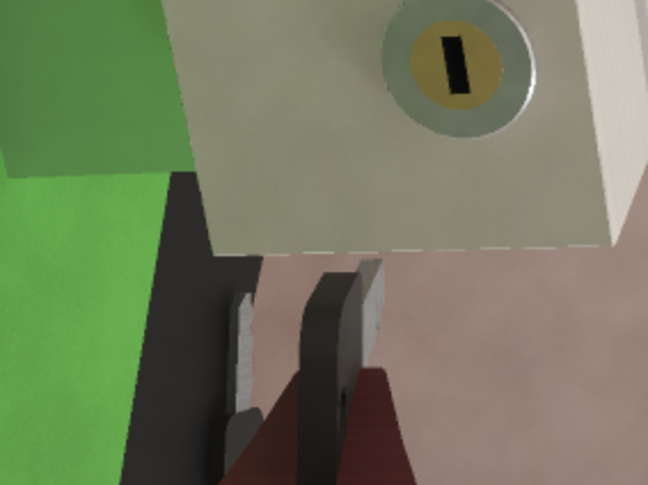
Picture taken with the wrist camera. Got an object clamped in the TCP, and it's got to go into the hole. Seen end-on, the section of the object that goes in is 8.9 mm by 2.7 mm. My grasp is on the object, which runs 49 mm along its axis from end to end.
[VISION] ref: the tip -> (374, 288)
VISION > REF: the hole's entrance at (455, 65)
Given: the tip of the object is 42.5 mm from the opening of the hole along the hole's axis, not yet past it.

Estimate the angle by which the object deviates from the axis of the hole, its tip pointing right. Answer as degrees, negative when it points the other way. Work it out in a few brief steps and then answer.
Tip at (374, 288)
30 mm back along its center line: (343, 362)
If it were straight, that would be at (276, 436)
The difference has a component of 63.1 px right
At about 8.75 px/mm, that's 63.1 / 8.75 = 7.2 mm
Its rear end leans asin(7.2 / 30) = 14° that way, so its tip points left
So: -14
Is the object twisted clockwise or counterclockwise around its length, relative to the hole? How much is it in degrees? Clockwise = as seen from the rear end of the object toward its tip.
clockwise, 7°
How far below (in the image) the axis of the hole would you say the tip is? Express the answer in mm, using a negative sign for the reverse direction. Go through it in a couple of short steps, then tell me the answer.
Tip at (374, 288), hole at (455, 65)
Gap along the axis ≈ 42.5 mm
Pushed straight in, it lands at (470, 142)
Its miss has a component of 76.5 px down in the image
Scale that way ≈ 5.96 px/mm
Offset = 76.5 / 5.96 = 12.8 mm
So: 12.8
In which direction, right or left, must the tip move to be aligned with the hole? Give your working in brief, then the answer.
Tip at (374, 288), hole at (455, 65)
Gap along the axis ≈ 42.5 mm
Pushed straight in, it lands at (470, 142)
Its miss has a component of 13.2 px right
Scale that way ≈ 6.17 px/mm
Offset = 13.2 / 6.17 = 2.1 mm
So: left
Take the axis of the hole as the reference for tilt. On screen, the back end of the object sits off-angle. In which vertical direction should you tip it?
Down
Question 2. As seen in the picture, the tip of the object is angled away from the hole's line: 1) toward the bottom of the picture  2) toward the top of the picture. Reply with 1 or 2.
1
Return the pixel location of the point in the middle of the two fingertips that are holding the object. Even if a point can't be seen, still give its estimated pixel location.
(342, 381)
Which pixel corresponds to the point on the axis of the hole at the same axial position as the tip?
(354, 195)
